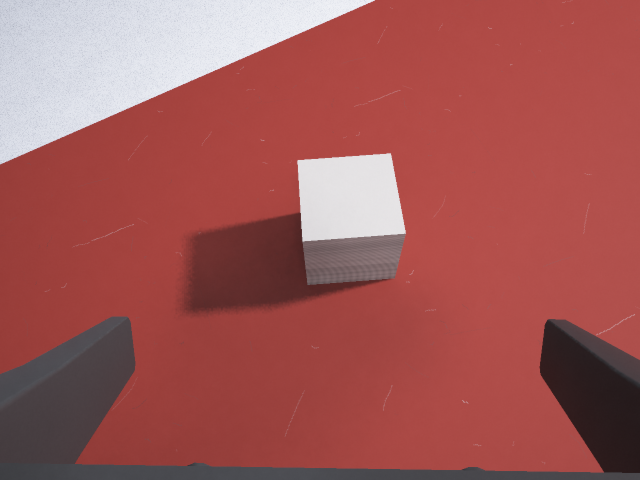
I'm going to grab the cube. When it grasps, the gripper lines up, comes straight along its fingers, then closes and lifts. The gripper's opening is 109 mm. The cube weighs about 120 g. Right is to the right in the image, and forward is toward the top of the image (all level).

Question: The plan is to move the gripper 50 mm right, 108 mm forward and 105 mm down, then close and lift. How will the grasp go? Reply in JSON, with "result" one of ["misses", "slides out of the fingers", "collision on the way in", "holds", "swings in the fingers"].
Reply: {"result": "collision on the way in"}

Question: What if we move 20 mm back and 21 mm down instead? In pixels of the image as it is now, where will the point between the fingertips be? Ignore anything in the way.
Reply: (336, 437)

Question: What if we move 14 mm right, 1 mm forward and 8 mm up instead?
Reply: (390, 328)

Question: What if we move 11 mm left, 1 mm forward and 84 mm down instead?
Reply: (308, 404)

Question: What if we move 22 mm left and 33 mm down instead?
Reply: (266, 376)

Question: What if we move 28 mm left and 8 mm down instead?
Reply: (234, 354)

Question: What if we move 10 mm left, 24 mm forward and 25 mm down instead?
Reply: (303, 298)

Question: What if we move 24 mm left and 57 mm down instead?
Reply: (270, 392)
